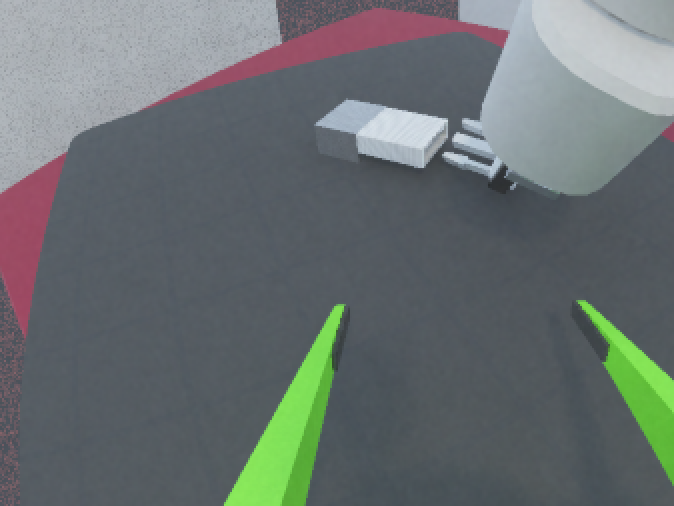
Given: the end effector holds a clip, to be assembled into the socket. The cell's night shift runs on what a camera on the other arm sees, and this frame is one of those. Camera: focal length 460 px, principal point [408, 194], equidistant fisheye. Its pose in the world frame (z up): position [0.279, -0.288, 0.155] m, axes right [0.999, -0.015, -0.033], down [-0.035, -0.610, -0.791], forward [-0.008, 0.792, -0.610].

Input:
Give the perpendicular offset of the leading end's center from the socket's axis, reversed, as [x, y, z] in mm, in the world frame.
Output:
[-3.4, -6.7, -0.5]
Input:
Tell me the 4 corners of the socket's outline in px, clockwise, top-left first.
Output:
[446, 124], [446, 136], [424, 163], [424, 150]
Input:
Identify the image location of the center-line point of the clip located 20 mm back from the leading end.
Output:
[485, 149]
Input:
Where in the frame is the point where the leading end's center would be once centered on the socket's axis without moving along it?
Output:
[450, 146]
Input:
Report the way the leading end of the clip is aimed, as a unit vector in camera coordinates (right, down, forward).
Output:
[-0.83, -0.32, 0.45]
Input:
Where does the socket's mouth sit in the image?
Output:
[436, 143]
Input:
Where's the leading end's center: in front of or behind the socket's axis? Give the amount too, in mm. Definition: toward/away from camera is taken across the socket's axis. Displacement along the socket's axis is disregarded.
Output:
Hard to tell from this view: probably between 3.0 mm in front and 12.0 mm behind. A closer look or another angle would help.
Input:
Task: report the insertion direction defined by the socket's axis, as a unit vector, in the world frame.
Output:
[-0.89, 0.45, 0.00]
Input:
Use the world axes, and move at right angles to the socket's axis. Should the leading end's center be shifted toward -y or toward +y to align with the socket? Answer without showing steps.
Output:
-y
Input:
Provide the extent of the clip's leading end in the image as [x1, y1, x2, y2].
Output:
[442, 118, 465, 161]
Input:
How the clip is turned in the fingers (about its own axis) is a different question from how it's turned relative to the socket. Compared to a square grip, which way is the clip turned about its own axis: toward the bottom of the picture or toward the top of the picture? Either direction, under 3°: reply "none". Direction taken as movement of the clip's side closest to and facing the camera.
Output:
down
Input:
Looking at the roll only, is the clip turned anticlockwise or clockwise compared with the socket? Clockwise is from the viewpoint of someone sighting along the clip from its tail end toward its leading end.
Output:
anticlockwise
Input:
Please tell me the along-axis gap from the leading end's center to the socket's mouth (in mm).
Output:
8.8 mm
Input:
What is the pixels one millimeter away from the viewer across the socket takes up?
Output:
0.6
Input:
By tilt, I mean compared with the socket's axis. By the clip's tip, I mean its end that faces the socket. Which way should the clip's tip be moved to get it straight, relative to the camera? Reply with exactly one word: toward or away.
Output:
toward
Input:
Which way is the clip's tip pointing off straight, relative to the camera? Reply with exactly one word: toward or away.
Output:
away
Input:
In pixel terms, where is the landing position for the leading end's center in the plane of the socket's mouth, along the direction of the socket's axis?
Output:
[441, 136]
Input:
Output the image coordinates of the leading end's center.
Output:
[454, 139]
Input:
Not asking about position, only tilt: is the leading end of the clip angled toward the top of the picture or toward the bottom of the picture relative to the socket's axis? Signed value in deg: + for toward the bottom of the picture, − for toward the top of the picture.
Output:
-5
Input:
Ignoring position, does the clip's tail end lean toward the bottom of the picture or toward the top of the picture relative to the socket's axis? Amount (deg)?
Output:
down, 5°
